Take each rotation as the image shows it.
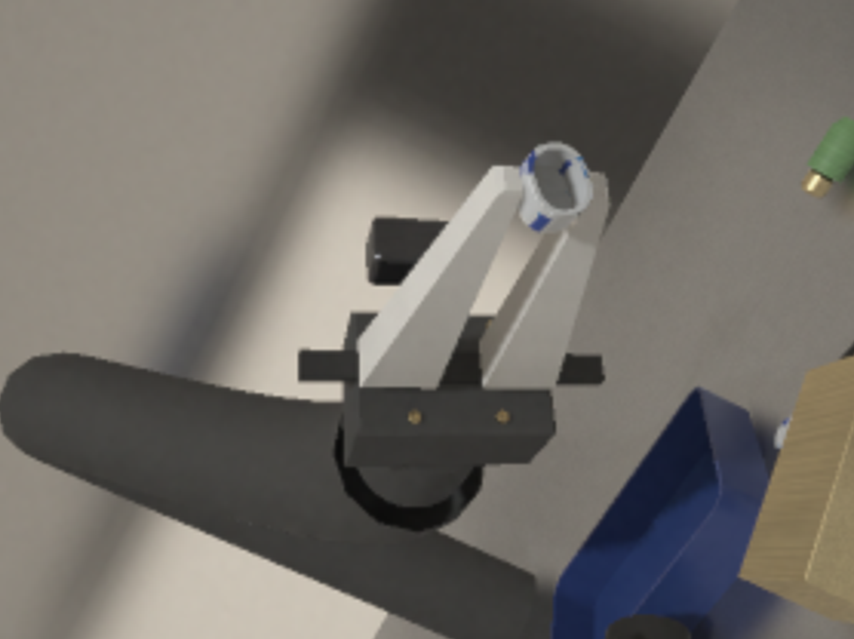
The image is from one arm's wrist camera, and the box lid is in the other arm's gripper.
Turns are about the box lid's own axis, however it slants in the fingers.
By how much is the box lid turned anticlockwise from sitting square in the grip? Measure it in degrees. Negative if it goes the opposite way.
16
